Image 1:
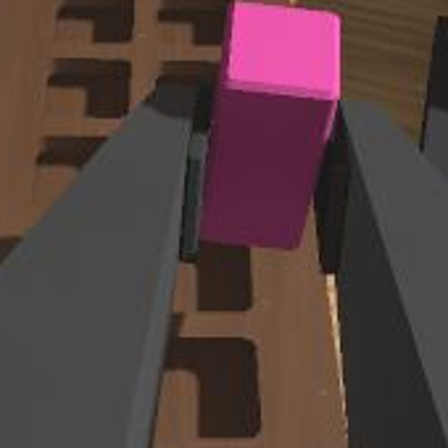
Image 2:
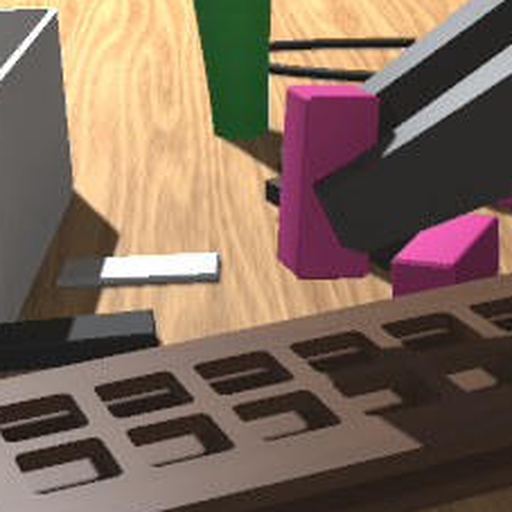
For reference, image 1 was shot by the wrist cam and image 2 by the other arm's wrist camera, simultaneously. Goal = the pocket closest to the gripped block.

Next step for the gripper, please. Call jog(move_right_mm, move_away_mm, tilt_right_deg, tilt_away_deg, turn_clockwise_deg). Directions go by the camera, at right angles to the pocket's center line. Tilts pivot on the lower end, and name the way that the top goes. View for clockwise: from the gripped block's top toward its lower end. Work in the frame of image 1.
jog(-7.1, -0.8, -2, 7, -6)
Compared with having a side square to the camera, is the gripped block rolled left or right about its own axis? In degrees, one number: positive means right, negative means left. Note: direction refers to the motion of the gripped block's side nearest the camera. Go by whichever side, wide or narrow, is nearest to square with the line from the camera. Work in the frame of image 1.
+6
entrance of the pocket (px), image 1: (201, 268)
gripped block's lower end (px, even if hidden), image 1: (251, 205)
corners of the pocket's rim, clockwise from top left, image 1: (151, 228), (249, 229), (254, 311), (149, 311)
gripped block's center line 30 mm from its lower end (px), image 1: (274, 86)
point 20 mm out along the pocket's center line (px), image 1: (208, 188)
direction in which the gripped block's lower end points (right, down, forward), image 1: [-0.12, 0.71, 0.70]
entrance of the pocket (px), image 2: (339, 351)
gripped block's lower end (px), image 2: (321, 269)
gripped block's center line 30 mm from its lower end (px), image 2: (330, 131)
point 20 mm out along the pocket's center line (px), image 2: (334, 261)
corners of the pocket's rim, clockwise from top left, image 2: (286, 344), (357, 329), (394, 357), (319, 374)
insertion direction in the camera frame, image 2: [0.07, 0.97, 0.24]
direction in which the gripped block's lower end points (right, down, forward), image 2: [-0.04, 0.98, 0.17]
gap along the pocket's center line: 16.0 mm
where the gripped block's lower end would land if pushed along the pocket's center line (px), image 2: (324, 339)
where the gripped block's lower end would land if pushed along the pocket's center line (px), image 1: (243, 269)
